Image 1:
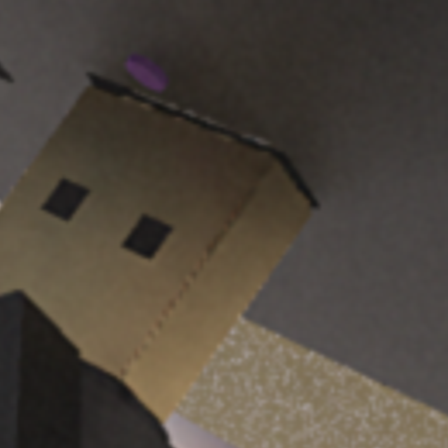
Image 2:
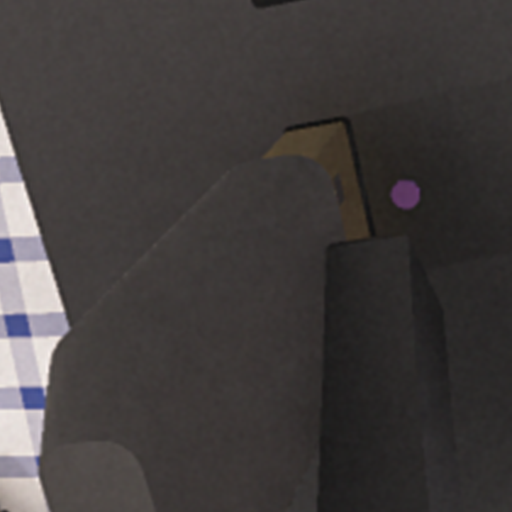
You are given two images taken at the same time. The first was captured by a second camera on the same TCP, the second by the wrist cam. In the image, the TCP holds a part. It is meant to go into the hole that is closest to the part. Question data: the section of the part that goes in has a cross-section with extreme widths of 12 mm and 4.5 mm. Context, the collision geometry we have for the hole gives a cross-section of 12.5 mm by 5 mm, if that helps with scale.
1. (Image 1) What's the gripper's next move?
It's lined up and straight, so slide it straight in.
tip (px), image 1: (200, 144)
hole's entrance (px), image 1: (200, 139)
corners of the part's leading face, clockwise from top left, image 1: (87, 79), (279, 154), (318, 211), (130, 134)
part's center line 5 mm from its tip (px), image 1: (137, 232)
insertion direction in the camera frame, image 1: [0.58, -0.81, 0.09]
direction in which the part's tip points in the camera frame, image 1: [0.57, -0.81, 0.09]
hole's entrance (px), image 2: (335, 205)
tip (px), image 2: (333, 206)
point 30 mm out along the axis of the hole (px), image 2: (219, 375)
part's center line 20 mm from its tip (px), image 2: (264, 308)
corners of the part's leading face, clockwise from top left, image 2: (284, 131), (344, 120), (380, 279), (322, 288)
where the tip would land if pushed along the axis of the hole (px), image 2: (333, 206)
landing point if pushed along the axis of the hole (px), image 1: (202, 141)
